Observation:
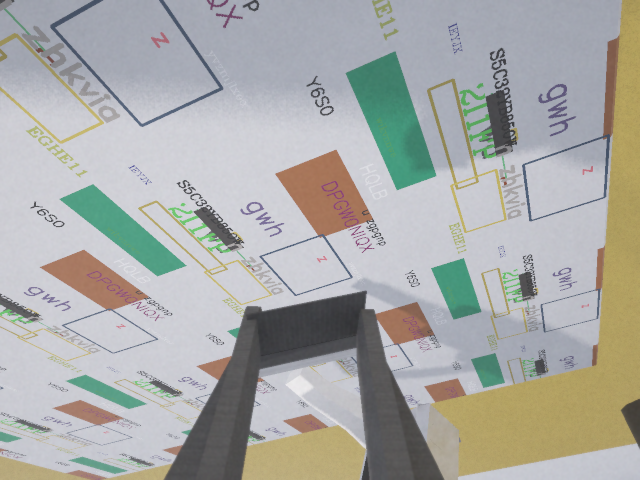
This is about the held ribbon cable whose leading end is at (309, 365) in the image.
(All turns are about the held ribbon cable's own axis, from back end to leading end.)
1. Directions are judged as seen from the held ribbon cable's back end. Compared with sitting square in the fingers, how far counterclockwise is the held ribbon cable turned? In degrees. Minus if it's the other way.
15

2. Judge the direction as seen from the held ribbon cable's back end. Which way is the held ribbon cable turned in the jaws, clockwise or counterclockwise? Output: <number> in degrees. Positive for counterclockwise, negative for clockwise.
15
